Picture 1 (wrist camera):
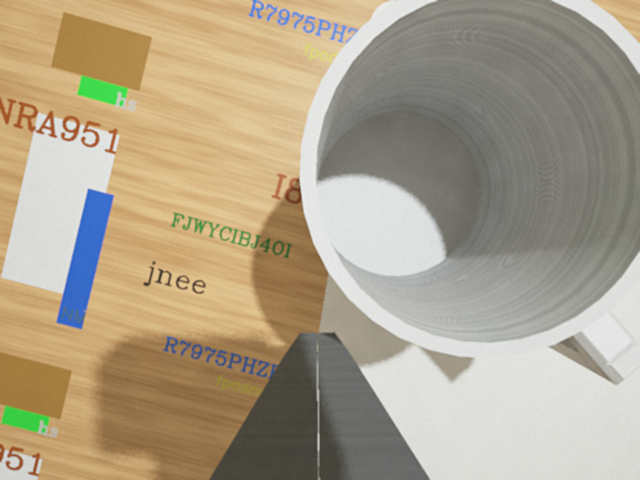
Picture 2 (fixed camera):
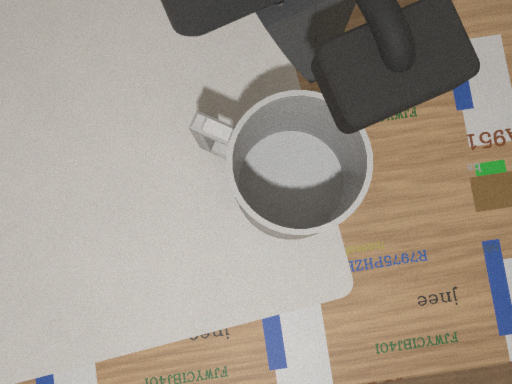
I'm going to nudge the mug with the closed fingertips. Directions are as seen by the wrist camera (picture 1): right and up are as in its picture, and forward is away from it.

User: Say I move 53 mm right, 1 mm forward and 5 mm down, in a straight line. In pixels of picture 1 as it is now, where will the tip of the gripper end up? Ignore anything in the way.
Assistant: (470, 355)

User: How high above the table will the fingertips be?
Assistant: 60 mm

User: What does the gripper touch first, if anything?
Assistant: Nothing

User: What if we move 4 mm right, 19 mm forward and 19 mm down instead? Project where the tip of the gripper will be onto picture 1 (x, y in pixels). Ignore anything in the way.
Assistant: (328, 378)
